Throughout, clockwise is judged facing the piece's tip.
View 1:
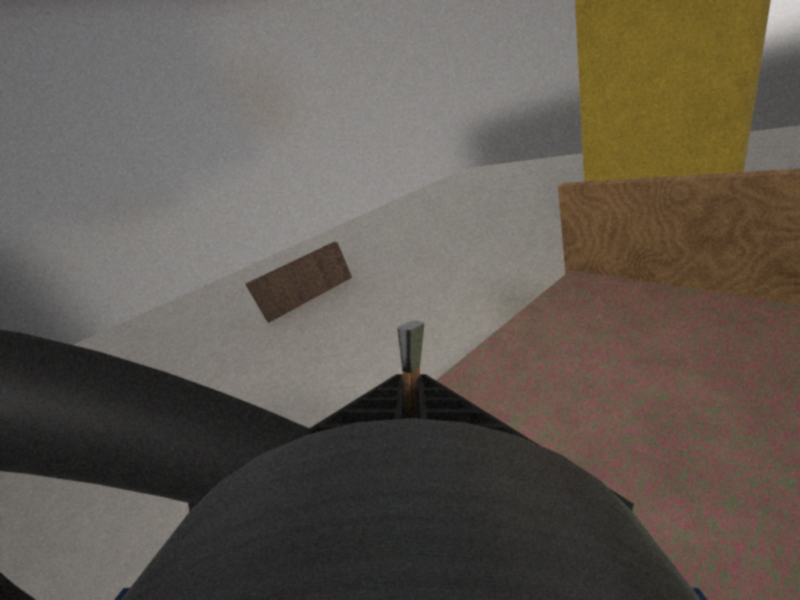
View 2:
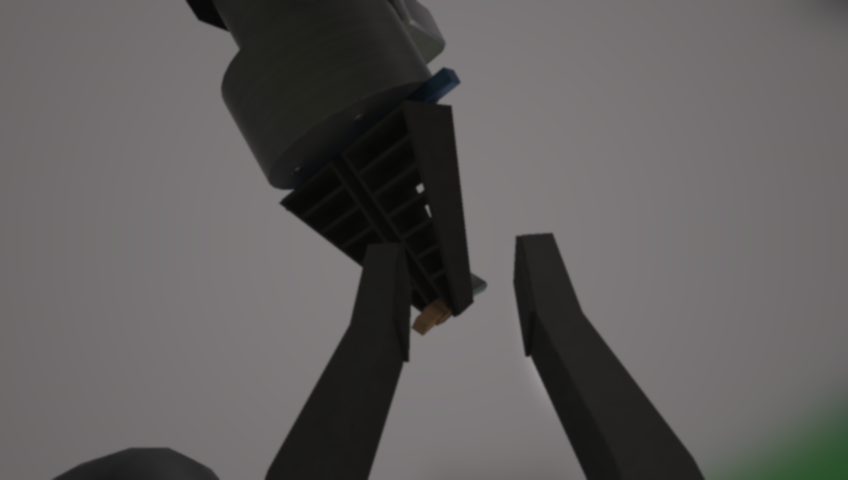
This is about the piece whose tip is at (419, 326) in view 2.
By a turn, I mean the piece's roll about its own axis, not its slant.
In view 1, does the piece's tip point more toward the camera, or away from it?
Away
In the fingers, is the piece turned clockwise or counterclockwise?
Counterclockwise
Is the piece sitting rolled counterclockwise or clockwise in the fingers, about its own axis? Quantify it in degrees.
Counterclockwise, 32 deg
